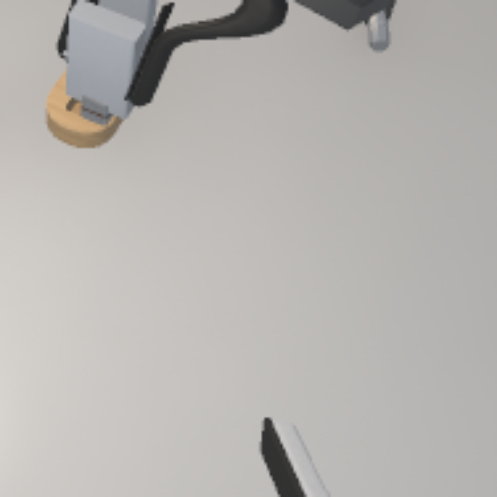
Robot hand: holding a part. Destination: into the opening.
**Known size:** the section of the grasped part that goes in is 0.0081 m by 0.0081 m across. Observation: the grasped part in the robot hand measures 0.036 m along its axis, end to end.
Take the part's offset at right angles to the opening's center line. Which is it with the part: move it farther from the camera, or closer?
Move it farther from the camera, 3.1 mm.
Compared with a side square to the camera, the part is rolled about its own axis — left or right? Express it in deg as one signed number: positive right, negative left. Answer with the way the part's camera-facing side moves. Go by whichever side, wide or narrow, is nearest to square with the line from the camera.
-23
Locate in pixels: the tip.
[99, 112]
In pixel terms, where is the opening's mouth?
[84, 104]
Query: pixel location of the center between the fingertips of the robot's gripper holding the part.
[100, 78]
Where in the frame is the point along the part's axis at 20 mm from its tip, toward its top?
[103, 64]
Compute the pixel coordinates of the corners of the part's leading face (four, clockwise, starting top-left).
[92, 97], [117, 107], [105, 127], [80, 116]
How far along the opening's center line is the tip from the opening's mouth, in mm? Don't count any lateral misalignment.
0.8 mm
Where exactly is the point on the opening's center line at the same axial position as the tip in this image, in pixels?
[84, 102]
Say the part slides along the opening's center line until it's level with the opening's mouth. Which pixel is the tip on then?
[98, 113]
